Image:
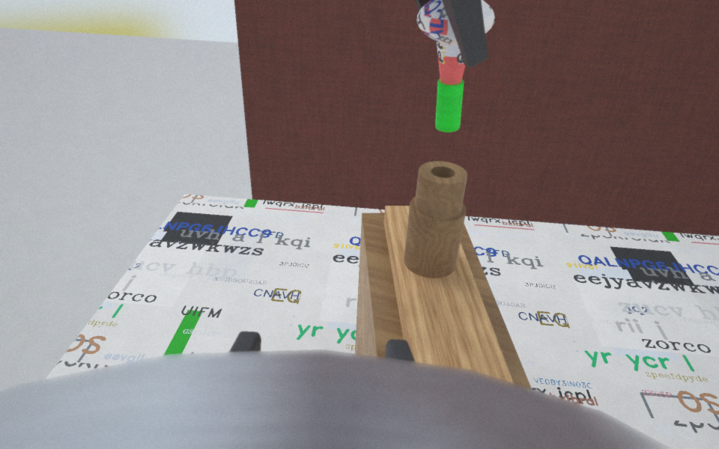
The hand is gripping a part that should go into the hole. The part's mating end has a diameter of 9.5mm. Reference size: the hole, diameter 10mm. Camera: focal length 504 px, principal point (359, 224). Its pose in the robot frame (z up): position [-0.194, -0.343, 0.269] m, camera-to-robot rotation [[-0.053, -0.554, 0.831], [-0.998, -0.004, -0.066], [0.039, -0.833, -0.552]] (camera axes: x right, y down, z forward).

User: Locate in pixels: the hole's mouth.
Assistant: (443, 172)
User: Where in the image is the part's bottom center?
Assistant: (447, 127)
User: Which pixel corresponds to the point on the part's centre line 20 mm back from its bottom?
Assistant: (451, 76)
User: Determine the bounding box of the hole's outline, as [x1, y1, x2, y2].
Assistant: [430, 166, 455, 177]
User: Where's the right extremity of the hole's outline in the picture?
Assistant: (455, 173)
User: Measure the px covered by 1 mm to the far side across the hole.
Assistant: 1.1
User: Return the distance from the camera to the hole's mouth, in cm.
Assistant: 20.9 cm
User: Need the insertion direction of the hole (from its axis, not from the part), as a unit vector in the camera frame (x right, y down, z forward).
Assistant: [-0.04, 0.83, 0.55]
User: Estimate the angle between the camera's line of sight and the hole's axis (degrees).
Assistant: 63 deg
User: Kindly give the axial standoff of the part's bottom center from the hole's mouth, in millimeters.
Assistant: 18 mm
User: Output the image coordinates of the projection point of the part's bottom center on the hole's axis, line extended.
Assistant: (449, 129)
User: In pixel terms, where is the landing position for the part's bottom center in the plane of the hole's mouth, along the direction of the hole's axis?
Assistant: (441, 169)
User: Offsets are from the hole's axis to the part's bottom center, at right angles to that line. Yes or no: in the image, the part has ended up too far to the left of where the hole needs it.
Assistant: Yes
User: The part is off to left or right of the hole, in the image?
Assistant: Left
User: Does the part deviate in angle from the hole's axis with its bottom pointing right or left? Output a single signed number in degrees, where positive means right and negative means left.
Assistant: +4
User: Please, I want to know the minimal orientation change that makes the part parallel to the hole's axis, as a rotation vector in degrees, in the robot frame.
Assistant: [4, 2, 0]
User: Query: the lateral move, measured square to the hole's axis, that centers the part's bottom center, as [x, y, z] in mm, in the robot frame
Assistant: [-2.4, -0.2, 0.0]
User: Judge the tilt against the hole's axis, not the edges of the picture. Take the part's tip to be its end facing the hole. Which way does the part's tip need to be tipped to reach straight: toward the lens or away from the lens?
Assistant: Toward the lens, by 3°.
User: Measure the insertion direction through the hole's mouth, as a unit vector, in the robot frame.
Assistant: [0.00, 0.00, -1.00]
